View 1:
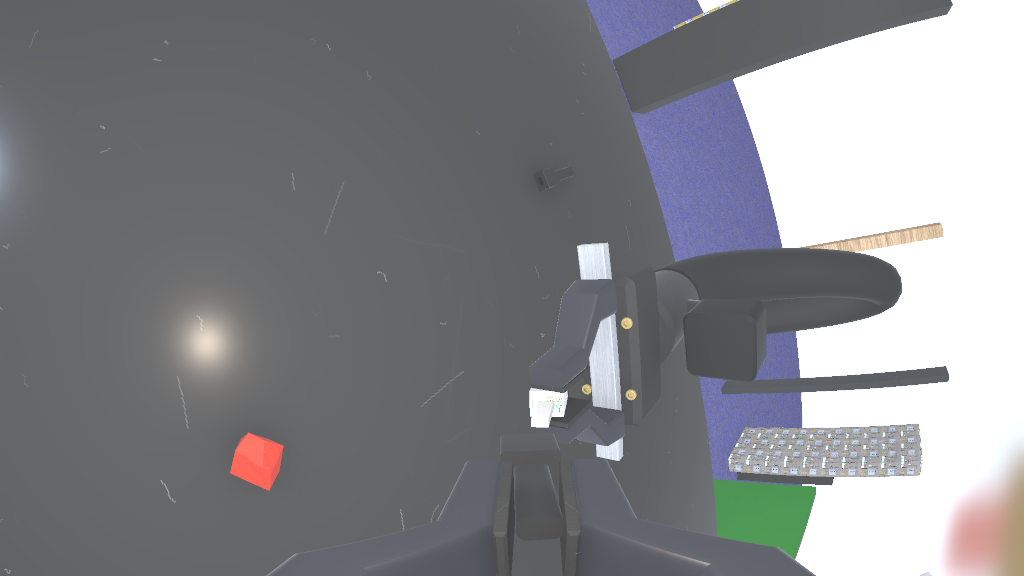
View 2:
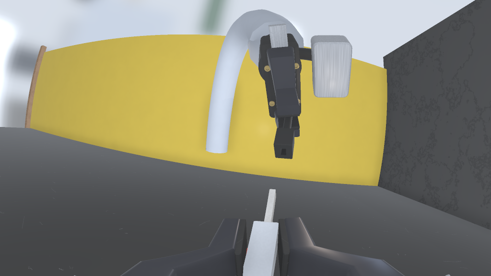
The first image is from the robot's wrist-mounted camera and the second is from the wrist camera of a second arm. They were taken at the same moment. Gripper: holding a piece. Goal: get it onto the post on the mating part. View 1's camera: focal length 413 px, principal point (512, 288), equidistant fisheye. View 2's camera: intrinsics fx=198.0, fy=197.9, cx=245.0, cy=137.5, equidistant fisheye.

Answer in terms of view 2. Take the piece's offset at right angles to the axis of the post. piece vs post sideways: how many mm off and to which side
2.8 mm, right

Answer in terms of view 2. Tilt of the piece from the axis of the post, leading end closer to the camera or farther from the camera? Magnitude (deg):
farther, 13°

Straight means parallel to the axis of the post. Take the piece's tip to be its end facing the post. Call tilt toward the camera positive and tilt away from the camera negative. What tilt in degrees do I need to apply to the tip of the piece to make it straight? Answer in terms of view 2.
+13°

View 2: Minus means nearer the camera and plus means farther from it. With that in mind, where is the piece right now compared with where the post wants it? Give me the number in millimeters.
-1.2 mm

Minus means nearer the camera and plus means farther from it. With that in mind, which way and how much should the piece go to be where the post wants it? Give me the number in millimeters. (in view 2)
+1.2 mm

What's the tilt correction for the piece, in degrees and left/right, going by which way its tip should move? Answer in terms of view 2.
3° right

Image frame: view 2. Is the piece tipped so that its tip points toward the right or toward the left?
Its tip points toward the left.

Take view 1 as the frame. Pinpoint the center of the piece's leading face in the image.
(527, 453)

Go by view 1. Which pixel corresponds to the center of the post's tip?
(539, 423)

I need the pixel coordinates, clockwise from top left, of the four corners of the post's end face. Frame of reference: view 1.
(532, 421), (546, 421), (546, 426), (532, 426)

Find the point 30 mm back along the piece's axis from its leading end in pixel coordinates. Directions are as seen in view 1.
(537, 510)

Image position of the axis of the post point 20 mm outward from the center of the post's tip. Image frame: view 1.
(529, 450)

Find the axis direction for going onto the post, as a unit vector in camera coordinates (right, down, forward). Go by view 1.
[0.19, -0.04, 0.98]

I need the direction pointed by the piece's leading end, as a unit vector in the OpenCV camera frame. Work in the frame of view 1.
[-0.02, 0.05, 1.00]

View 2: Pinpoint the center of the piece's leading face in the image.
(283, 151)

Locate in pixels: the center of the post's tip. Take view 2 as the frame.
(272, 192)

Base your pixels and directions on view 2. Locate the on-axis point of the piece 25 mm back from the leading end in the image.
(288, 121)

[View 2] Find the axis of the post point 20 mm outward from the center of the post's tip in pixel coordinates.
(276, 162)

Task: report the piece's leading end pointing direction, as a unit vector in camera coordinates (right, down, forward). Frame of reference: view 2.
[-0.25, 0.74, -0.62]

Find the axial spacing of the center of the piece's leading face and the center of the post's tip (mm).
28.1 mm

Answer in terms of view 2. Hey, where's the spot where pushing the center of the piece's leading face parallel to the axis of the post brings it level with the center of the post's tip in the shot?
(279, 191)

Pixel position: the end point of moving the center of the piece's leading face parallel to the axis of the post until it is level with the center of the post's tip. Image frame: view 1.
(542, 415)
